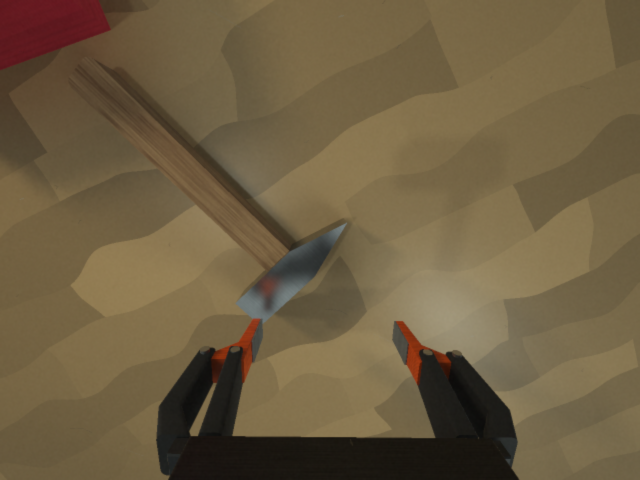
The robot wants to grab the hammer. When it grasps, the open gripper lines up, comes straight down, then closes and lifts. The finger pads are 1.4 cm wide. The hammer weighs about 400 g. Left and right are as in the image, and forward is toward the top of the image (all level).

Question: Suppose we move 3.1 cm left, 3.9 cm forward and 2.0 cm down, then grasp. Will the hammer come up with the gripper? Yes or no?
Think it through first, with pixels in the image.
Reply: Open fingertips: [220, 260] and [343, 263]
Their height above the table: 2.1 cm
Way in: clear.
The fingers overlap it by 0.3 cm from their tips.
Width at the pads: 3.6 cm
Once gripped, the pads press on it about 5° from head-on.
Weight: about 400 g
Center of mass: [278, 263], 1.7 cm horizontally from the middle of where it's gripped
The pads can hold that.
Answer: Yes

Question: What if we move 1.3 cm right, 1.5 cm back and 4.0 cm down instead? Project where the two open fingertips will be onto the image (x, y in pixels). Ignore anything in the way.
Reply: [290, 317] and [393, 319]

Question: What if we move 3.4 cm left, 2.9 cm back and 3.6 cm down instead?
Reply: [232, 335] and [336, 336]
